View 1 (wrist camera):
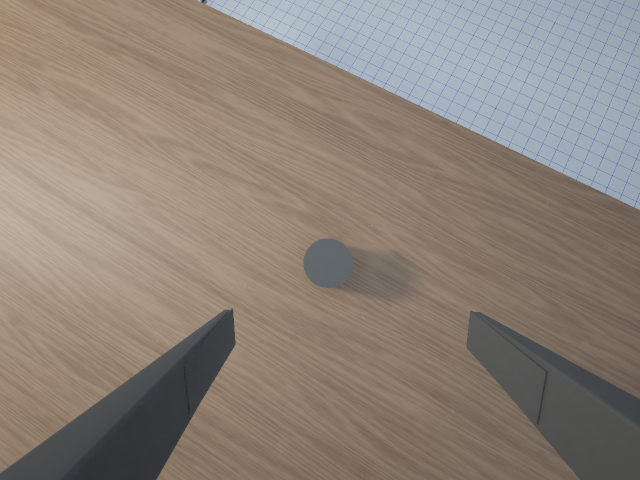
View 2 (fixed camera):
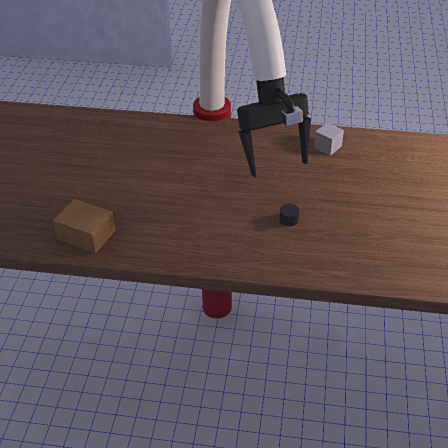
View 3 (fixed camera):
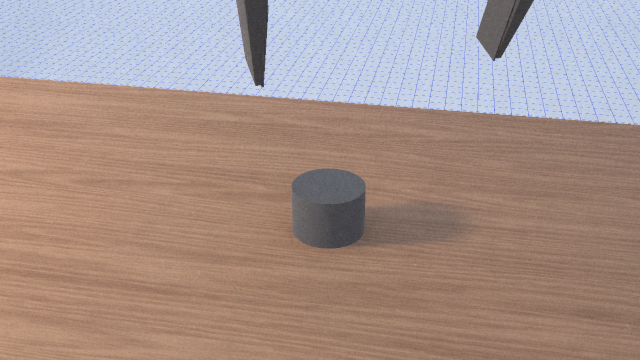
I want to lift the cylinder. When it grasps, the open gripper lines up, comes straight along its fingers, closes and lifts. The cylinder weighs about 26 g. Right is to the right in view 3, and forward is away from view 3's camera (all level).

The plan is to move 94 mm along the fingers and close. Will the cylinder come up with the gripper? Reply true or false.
true
